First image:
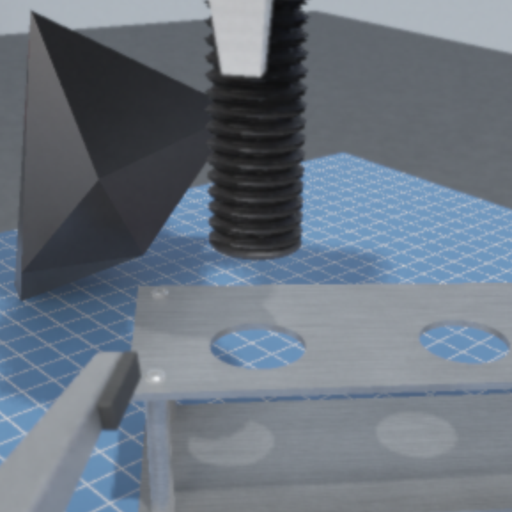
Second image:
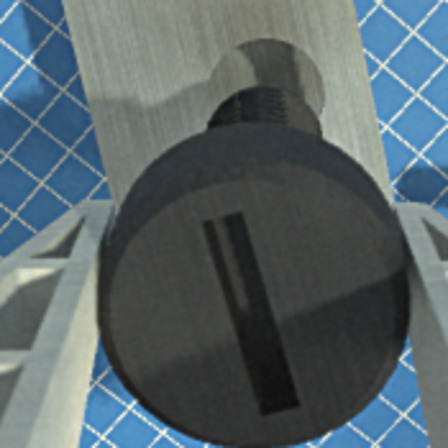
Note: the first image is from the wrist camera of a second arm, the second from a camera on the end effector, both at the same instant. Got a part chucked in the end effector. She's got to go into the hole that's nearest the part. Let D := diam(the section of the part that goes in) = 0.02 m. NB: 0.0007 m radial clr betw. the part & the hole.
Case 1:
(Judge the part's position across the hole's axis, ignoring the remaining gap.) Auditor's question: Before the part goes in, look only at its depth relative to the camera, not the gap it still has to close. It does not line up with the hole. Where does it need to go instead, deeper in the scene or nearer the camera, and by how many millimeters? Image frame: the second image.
Nearer the camera, 1 mm

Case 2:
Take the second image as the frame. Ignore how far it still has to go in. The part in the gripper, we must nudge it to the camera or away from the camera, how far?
To the camera, 1 mm.

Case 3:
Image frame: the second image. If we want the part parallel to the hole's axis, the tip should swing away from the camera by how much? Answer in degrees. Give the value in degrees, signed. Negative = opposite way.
0

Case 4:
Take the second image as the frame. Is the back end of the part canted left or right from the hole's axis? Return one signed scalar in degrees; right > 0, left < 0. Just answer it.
-2

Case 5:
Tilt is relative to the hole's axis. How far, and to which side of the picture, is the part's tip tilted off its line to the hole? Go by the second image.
2° to the right

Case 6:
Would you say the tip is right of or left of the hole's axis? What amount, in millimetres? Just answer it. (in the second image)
1 mm left
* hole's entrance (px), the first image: (258, 345)
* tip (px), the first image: (255, 244)
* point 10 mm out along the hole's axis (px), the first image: (258, 304)
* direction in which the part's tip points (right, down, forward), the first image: [-0.07, 0.88, 0.47]
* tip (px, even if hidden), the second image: (264, 140)
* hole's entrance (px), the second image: (265, 95)
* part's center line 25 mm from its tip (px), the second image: (260, 194)
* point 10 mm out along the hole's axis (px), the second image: (266, 111)
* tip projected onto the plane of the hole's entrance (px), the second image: (262, 99)
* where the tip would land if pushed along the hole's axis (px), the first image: (255, 343)

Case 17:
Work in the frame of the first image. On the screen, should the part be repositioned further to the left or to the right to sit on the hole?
It should be repositioned further to the right.

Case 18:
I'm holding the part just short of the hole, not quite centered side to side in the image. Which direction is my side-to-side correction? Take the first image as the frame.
Rightward.
